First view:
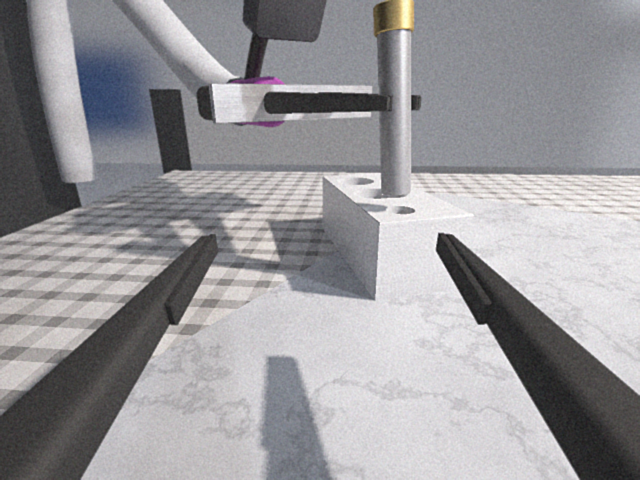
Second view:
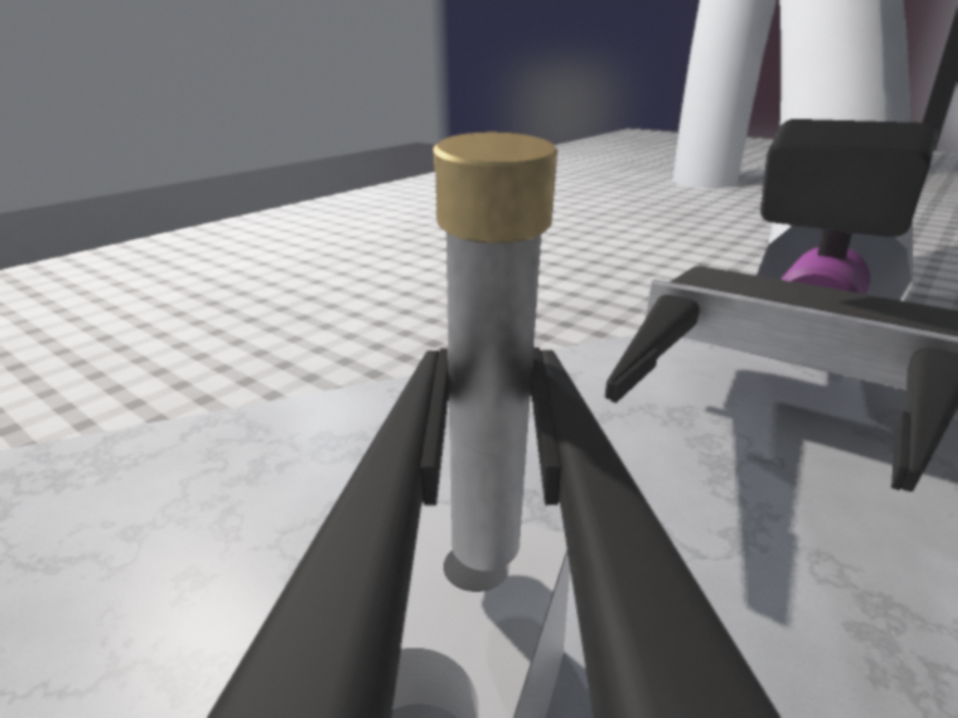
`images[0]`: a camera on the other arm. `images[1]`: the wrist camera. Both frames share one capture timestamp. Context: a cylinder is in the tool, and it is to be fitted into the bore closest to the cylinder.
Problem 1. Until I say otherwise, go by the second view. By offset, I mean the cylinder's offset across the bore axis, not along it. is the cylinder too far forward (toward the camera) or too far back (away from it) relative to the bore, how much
too far forward, 2 mm

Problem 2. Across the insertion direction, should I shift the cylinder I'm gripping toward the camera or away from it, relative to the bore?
I should shift it away from the camera.

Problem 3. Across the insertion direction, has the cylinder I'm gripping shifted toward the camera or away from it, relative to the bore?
It has shifted toward the camera.

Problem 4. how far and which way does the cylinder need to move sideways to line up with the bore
2 mm left

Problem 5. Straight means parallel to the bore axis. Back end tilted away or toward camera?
toward

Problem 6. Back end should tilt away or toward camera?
away

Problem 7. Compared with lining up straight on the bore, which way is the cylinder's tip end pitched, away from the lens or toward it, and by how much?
Away from the lens, 5°
